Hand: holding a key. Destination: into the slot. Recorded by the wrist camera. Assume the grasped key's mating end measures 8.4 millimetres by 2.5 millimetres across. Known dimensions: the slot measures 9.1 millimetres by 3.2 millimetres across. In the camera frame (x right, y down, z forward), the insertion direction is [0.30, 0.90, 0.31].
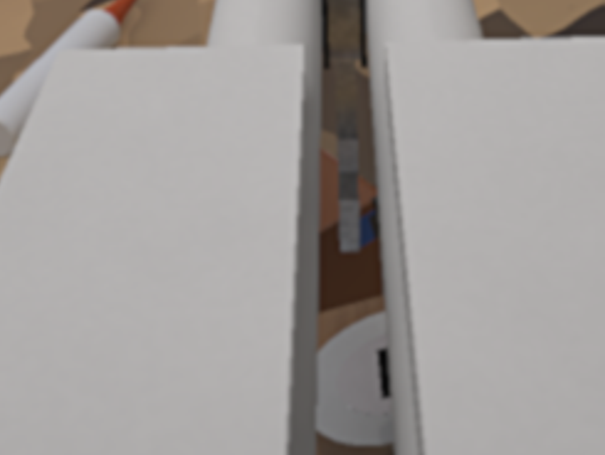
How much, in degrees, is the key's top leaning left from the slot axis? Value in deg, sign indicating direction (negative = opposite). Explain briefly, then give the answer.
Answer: Leading end at (349, 245)
30 mm back along its center line: (344, 42)
If it were straight, that would be at (279, 45)
The difference has a component of 61.6 px right
At about 8.15 px/mm, that's 61.6 / 8.15 = 7.6 mm
Its top leans asin(7.6 / 30) = 15° that way, so its leading end points left
Final answer: -15
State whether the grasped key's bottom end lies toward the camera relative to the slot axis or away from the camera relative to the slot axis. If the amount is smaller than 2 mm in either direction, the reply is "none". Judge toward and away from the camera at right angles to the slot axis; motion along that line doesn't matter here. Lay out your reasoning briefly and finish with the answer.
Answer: Leading end at (349, 245), slot at (391, 371)
Gap along the axis ≈ 11.4 mm
Pushed straight in, it lands at (374, 314)
Its miss has a component of 58.7 px away from the camera
Scale that way ≈ 4.91 px/mm
Offset = 58.7 / 4.91 = 12.0 mm
Final answer: Away
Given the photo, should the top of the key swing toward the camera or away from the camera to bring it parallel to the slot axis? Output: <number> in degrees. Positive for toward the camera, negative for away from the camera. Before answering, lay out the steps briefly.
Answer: If it were straight, the key would be seen about 58° from end-on
It's seen about 52° from end-on
Its top leans 58 - 52 = 6° toward the camera, so its leading end points away from the camera
Final answer: -6
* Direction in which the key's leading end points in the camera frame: [0.03, 0.92, 0.39]
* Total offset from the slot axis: 12.0 mm
